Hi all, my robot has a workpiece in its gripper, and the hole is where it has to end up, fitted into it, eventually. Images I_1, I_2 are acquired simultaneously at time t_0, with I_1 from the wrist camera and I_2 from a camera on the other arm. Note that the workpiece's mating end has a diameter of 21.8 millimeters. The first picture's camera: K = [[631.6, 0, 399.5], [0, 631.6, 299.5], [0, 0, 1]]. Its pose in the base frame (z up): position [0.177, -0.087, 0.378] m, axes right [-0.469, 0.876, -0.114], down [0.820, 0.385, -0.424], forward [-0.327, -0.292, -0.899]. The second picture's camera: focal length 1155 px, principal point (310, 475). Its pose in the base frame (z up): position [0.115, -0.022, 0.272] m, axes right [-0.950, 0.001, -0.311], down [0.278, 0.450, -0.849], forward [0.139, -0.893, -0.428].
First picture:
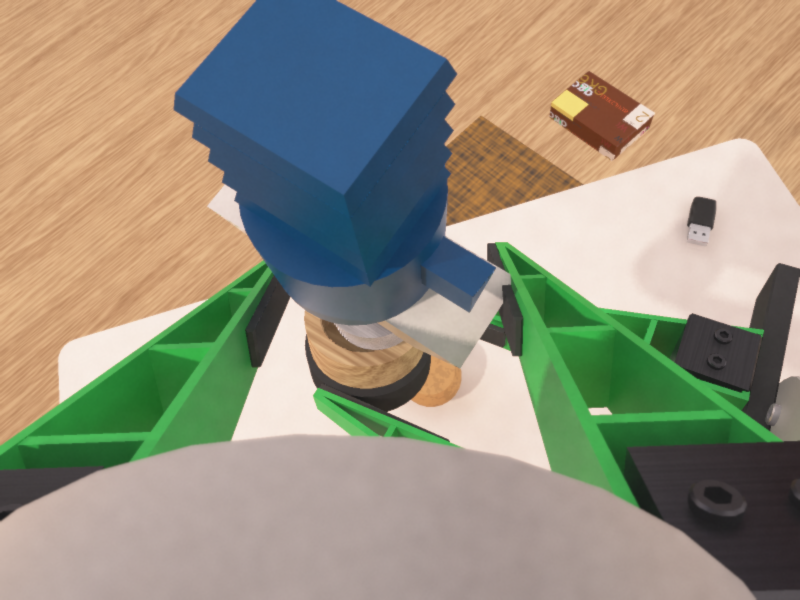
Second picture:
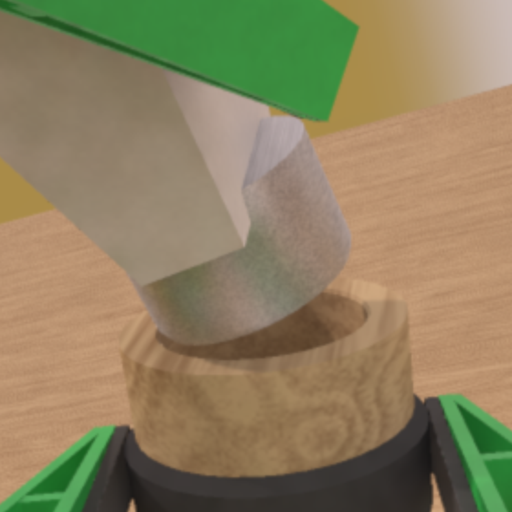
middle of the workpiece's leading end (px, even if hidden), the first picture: (376, 307)
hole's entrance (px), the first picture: (365, 313)
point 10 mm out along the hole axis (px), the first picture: (363, 289)
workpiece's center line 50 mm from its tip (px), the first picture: (352, 222)
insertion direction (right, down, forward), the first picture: [0.01, 0.59, 0.81]
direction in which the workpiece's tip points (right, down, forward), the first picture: [0.05, 0.30, 0.95]
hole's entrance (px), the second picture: (262, 320)
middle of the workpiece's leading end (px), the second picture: (256, 285)
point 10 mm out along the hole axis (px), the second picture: (251, 227)
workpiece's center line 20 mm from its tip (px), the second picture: (165, 103)
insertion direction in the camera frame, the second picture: [0.10, 0.89, 0.44]
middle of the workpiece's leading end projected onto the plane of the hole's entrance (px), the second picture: (261, 331)
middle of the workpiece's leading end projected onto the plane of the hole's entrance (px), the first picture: (377, 318)
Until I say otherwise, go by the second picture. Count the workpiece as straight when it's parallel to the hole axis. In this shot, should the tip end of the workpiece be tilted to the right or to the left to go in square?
It should be tilted to the left.
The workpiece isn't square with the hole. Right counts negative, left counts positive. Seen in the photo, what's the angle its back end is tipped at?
18°
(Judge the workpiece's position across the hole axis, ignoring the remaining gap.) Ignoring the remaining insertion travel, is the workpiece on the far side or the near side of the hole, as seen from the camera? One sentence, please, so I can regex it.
It is on the near side.
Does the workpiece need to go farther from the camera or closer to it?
Farther from the camera, by 3 mm.
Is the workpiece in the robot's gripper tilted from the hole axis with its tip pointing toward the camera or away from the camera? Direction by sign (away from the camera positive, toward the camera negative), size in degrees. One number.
6
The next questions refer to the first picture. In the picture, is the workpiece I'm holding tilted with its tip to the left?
No
